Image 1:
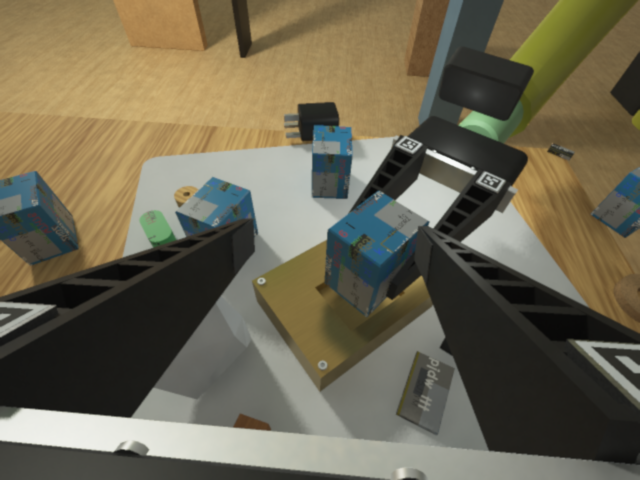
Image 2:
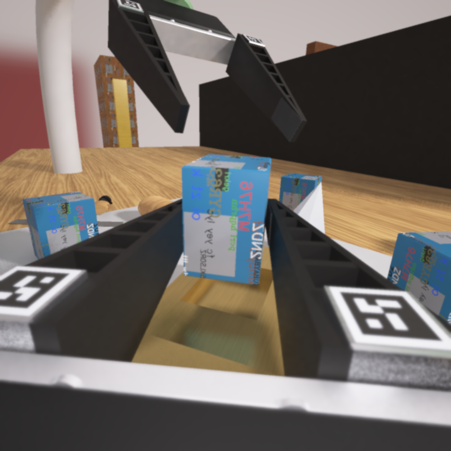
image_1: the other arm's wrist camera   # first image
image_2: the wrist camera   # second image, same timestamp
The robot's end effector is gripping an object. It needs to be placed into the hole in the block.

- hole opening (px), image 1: (360, 290)
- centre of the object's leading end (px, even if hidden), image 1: (367, 279)
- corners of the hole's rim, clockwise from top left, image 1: (314, 287), (367, 255), (405, 292), (351, 331)
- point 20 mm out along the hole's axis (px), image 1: (363, 275)
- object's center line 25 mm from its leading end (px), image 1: (372, 258)
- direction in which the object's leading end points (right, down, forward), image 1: [-0.03, 0.63, 0.78]
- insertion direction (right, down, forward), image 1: [-0.03, 0.61, 0.79]
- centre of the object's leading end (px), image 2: (228, 259)
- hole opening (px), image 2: (233, 284)
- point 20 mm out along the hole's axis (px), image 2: (234, 254)
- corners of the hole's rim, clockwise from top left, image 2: (216, 259), (276, 270), (257, 320), (179, 300)
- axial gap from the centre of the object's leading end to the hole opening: 17.1 mm
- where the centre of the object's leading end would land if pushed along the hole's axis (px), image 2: (227, 284)
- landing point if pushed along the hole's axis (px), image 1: (364, 291)
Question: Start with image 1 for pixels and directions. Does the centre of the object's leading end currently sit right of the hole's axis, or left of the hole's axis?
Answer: right
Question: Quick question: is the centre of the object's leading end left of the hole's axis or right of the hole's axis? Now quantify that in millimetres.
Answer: 3.2 mm right
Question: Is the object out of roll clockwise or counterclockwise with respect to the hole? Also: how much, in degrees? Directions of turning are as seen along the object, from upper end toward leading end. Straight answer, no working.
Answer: 10° counterclockwise
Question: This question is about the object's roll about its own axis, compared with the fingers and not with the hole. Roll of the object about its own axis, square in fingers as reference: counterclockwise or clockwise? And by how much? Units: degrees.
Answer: 5° clockwise
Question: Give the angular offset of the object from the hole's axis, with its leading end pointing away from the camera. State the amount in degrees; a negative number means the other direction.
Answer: -1
